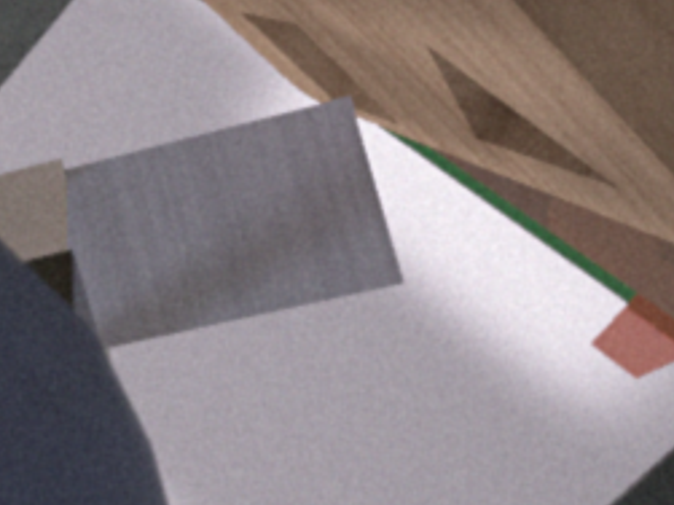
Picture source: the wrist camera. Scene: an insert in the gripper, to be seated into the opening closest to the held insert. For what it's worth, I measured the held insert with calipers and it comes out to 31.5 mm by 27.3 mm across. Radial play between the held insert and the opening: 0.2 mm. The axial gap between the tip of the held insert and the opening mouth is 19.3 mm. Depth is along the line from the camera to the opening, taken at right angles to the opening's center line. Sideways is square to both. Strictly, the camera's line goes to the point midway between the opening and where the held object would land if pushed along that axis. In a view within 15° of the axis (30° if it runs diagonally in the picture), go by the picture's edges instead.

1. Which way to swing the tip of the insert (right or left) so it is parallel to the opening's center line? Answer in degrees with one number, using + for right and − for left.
-33
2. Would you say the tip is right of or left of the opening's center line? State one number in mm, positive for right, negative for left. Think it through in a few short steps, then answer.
Tip at [365, 195], opening at [503, 123]
Gap along the axis ≈ 19.3 mm
Pushed straight in, it lands at [448, 108]
Its miss has a component of 49.8 px left
Scale that way ≈ 6.63 px/mm
Offset = 49.8 / 6.63 = 7.5 mm
Answer: -7.5
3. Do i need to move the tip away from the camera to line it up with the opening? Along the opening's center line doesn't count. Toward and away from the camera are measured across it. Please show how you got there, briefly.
Tip at [365, 195], opening at [503, 123]
Gap along the axis ≈ 19.3 mm
Pushed straight in, it lands at [448, 108]
Its miss has a component of 21.1 px away from the camera
Scale that way ≈ 1.58 px/mm
Offset = 21.1 / 1.58 = 13.4 mm
Answer: no
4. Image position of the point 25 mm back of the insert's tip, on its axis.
[219, 230]
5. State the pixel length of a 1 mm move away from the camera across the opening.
1.8
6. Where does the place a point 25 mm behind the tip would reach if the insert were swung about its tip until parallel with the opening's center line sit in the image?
[263, 301]
